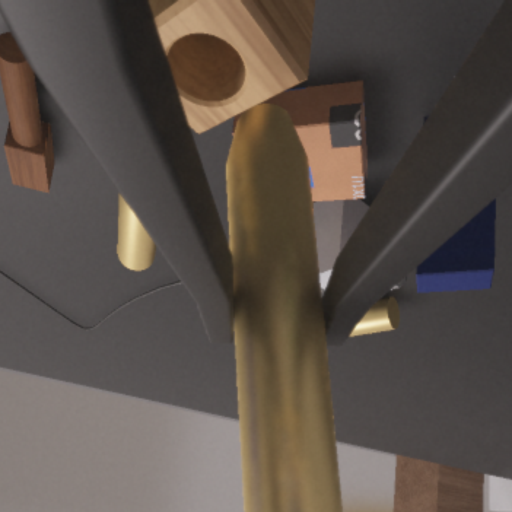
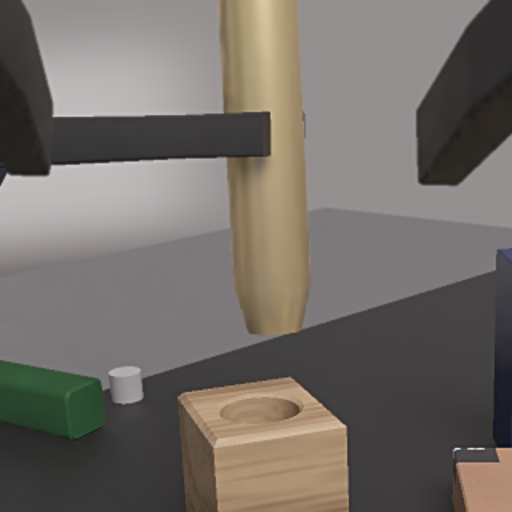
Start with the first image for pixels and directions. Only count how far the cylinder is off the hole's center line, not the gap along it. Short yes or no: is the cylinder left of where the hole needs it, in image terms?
No
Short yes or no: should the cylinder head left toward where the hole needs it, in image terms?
Yes
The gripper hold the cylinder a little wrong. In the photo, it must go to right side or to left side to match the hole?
Left side
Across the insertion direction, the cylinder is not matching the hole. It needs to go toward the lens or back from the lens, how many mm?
Back from the lens, 3 mm.
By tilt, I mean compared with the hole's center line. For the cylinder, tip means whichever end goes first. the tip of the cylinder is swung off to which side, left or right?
left
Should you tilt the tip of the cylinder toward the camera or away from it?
toward
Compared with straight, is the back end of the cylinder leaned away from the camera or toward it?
Toward the camera
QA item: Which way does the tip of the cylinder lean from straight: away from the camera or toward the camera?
The tip leans 5° away from the camera.
